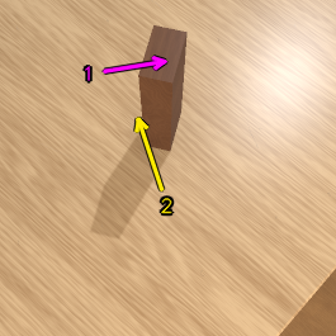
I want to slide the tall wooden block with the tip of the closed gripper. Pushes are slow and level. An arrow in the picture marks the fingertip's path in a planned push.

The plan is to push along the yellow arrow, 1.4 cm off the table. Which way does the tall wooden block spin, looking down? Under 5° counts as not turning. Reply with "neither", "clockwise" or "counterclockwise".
clockwise

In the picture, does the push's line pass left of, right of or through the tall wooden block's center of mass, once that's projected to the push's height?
Left of it

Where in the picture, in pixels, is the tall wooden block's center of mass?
[163, 96]

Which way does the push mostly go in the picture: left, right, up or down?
up

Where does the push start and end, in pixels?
From [161, 189] to [138, 119]
